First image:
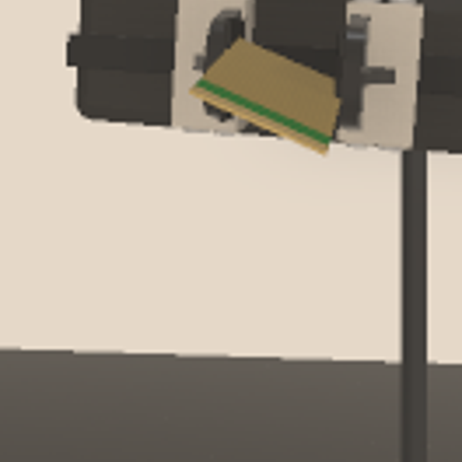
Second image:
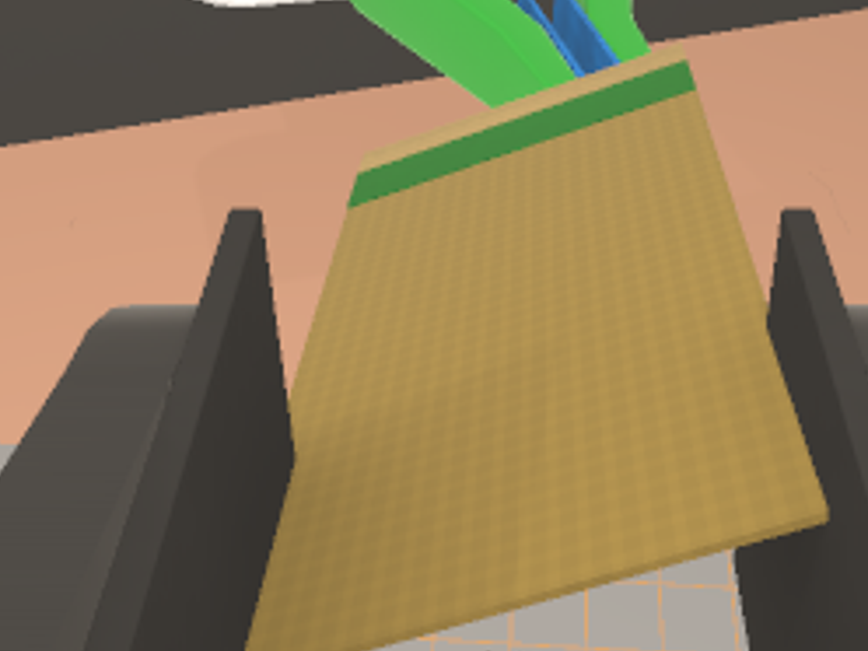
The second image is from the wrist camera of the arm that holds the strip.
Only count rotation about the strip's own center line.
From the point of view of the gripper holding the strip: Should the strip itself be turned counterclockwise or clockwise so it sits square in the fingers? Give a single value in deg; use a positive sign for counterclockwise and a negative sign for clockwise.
-21
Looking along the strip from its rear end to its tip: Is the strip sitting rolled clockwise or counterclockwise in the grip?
Counterclockwise
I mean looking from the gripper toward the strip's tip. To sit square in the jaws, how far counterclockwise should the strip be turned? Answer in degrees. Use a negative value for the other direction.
-21
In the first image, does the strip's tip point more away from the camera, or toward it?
Toward
